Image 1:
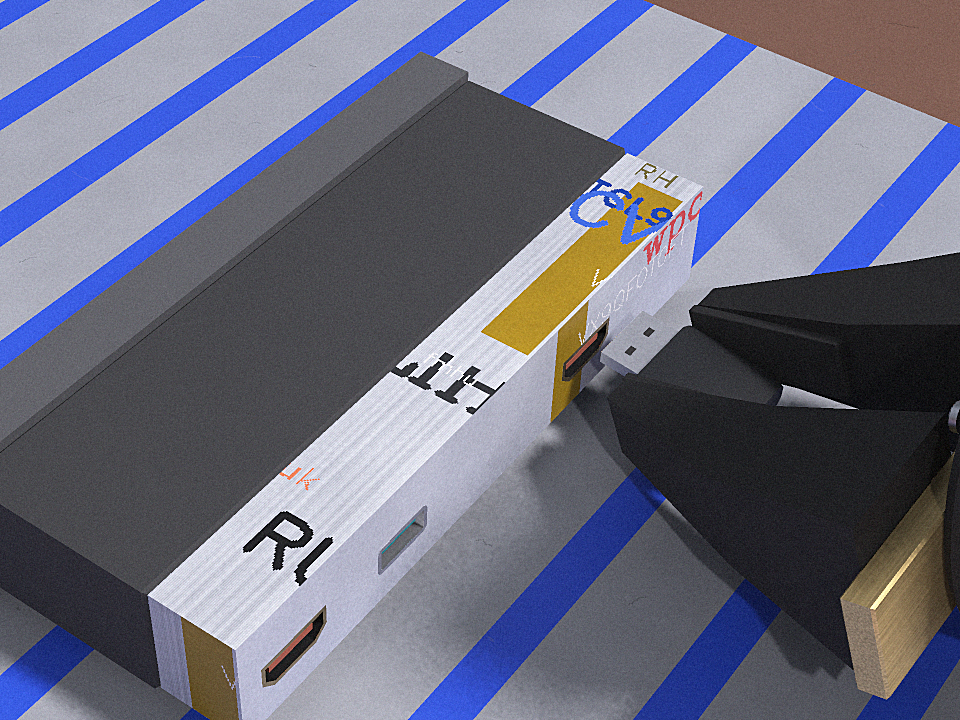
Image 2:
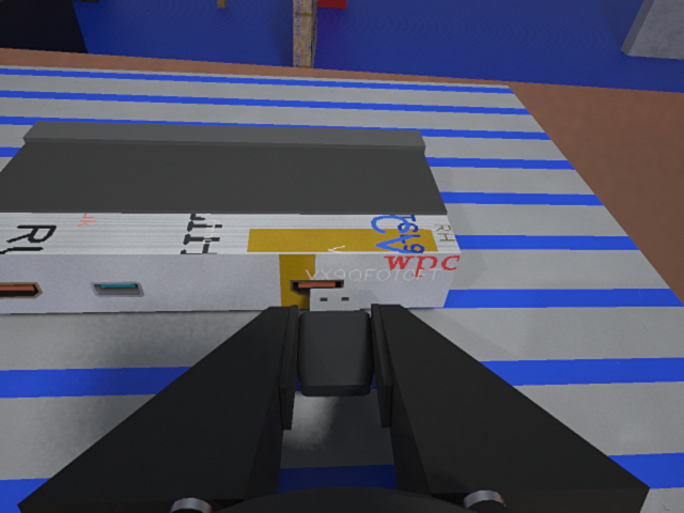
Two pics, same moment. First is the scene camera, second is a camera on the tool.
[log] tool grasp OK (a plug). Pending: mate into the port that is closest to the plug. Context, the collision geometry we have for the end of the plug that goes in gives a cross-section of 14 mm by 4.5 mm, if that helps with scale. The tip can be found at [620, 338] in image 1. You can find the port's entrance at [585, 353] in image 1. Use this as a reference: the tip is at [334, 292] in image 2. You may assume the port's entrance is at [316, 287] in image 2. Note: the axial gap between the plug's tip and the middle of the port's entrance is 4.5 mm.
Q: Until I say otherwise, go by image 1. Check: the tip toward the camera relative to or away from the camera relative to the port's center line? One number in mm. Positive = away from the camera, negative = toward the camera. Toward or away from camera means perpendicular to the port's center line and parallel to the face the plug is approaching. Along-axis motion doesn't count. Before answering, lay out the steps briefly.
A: Image 1: tip at [620, 338], port at [585, 353]
Image 2: tip at [334, 292], port at [316, 287]
Let g be the gap along the axis, d the offset away from image 1's camera, and s the offset downward in image 1
s ≈ -5.5 mm
In image 1 it looks 4.7 mm out along the axis: 0.94 g + 0.35 d = 4.7
In image 2 it looks 5.1 mm across the axis (right is positive): 0.65 d - 0.76 s = 5.1
Solving: g = 4.5 mm, d = 1.4 mm
=> 1.4
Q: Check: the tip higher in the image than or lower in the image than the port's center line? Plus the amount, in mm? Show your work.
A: Tip at [620, 338], port at [585, 353]
Gap along the axis ≈ 4.5 mm
Pushed straight in, it lands at [600, 328]
Its miss has a component of 28.3 px up in the image
Scale that way ≈ 5.18 px/mm
Offset = 28.3 / 5.18 = 5.5 mm
=> Higher, 5.5 mm
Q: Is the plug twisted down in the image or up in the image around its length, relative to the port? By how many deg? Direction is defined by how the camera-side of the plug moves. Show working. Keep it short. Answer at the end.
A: Across its tip, its midline runs from [599, 359] to [640, 317]
Matched to the port, that would run from [599, 357] to [640, 319]
So it's rolled about 4° down in the image
=> Down, 4 degrees
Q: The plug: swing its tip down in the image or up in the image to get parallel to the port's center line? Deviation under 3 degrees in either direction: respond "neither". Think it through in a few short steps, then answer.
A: Tip at [620, 338]
20 mm back along its center line: [706, 389]
If it were straight, that would be at [710, 382]
The difference has a component of 8.6 px down in the image
At about 5.32 px/mm, that's 8.6 / 5.32 = 1.6 mm
Its back end leans asin(1.6 / 20) = 5° that way, so its tip points up in the image
=> Down
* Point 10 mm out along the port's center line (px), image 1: [629, 374]
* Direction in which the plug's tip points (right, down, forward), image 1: [-0.79, -0.49, 0.37]
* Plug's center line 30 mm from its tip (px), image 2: [335, 386]
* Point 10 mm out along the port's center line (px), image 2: [318, 312]
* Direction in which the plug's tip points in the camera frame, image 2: [-0.02, -0.74, 0.68]
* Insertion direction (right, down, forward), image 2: [-0.07, -0.69, 0.72]
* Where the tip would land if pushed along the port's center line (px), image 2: [333, 281]
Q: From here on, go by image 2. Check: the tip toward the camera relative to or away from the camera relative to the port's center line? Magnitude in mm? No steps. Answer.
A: Toward, 2.3 mm
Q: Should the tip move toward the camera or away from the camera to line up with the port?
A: Away
